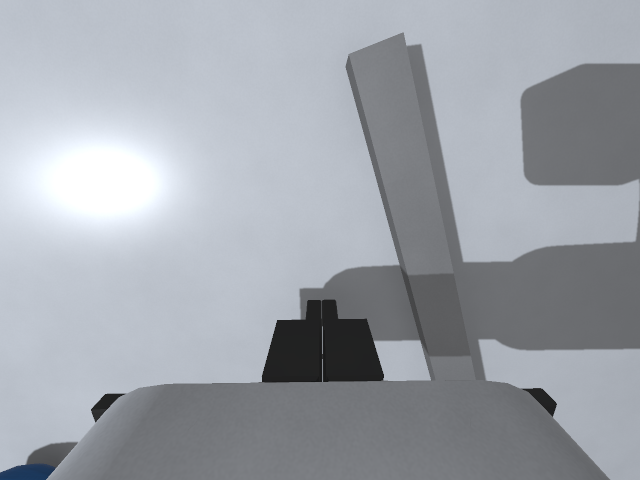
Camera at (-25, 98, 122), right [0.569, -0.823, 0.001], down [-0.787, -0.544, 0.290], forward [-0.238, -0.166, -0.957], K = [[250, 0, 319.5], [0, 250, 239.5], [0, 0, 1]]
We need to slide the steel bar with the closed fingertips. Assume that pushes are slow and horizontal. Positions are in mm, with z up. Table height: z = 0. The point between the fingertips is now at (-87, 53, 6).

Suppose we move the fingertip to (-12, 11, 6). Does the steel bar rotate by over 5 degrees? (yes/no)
yes

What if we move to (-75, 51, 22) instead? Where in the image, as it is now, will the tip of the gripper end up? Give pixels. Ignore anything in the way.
(341, 317)

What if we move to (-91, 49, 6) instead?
(324, 323)

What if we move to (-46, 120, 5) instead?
(253, 174)
